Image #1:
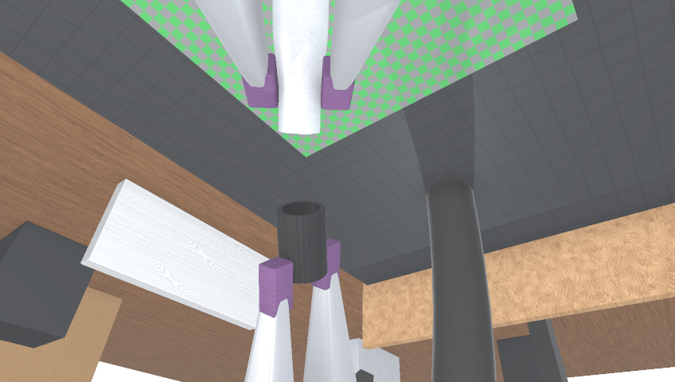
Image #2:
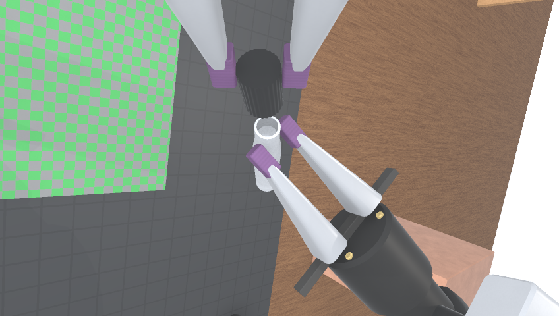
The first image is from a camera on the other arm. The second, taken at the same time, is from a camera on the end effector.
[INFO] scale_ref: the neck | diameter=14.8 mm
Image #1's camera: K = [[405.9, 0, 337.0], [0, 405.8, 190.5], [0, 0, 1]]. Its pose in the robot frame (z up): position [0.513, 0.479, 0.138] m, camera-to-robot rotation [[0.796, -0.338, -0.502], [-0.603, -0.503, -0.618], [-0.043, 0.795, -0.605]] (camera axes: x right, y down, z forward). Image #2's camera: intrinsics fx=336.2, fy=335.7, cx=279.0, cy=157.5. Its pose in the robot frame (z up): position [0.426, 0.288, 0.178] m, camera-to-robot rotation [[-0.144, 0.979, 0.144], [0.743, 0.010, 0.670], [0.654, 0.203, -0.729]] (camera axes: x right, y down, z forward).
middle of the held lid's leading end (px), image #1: [300, 208]
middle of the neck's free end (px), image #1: [299, 132]
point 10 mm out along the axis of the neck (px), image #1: [299, 160]
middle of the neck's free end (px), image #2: [267, 126]
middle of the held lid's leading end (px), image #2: [263, 100]
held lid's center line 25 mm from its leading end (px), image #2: [258, 70]
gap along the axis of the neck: 28.5 mm
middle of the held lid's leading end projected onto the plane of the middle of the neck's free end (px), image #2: [264, 125]
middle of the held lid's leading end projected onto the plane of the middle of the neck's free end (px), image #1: [301, 132]
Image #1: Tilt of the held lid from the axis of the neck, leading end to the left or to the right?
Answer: left
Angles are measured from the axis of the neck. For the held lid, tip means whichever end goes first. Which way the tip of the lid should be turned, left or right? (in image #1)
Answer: It should be turned to the right.
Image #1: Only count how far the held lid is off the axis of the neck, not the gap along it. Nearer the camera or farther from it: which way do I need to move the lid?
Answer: Nearer the camera.
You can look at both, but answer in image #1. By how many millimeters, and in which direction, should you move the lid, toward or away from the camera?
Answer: 1.7 mm toward the camera
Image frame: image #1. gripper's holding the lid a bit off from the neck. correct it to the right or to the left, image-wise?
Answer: to the left
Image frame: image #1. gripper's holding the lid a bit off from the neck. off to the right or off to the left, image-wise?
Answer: to the right
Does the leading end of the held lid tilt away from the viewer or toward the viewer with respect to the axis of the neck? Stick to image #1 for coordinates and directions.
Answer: toward
